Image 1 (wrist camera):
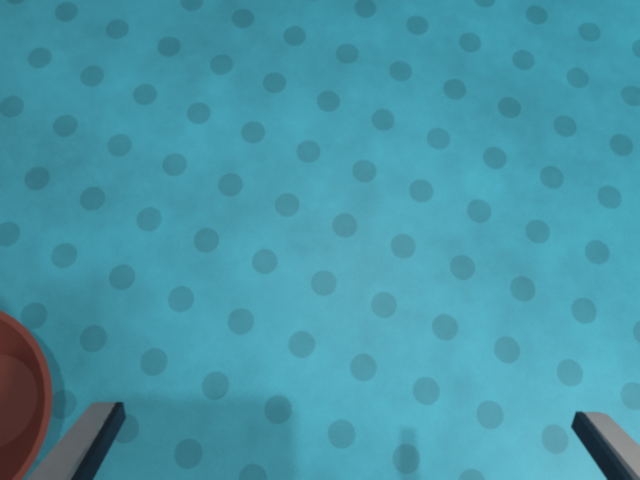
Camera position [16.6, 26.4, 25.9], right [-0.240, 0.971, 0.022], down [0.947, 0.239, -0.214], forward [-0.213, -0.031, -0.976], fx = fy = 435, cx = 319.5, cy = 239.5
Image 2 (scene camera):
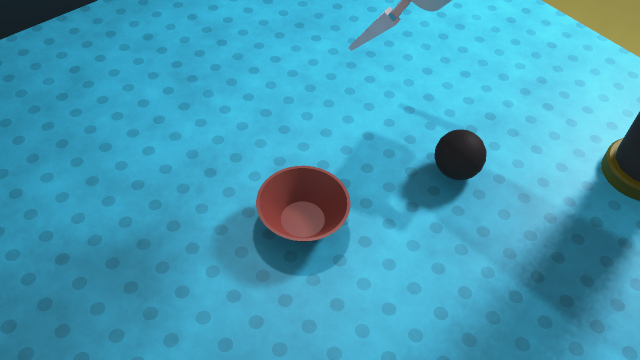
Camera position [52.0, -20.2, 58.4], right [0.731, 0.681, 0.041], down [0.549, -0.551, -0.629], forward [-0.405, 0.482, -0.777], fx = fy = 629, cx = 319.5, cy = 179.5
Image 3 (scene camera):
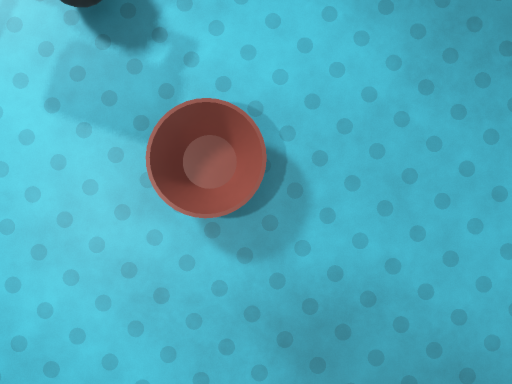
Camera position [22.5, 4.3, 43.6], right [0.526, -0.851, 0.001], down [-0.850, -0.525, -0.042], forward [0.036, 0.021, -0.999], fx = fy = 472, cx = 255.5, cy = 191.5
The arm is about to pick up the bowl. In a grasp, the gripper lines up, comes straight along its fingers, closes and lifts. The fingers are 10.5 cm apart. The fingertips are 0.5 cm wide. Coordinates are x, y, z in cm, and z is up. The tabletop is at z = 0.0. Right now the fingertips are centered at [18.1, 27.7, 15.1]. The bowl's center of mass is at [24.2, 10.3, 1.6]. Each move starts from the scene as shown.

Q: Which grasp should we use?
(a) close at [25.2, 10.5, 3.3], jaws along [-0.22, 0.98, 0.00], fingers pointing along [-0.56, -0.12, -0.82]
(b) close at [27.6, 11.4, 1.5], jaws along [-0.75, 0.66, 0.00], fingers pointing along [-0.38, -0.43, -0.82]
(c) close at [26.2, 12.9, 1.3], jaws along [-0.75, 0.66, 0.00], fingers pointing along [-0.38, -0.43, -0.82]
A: (a)

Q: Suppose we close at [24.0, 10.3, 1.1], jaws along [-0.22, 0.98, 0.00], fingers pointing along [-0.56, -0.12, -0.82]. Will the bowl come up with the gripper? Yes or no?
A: Yes

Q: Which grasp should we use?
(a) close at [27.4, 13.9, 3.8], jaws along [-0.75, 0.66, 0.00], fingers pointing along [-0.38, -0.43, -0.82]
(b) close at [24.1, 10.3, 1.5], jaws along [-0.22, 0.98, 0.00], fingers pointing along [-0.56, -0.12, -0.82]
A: (b)

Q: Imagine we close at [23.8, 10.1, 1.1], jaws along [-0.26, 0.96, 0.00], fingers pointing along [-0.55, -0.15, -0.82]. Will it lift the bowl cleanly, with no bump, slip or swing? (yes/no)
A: yes
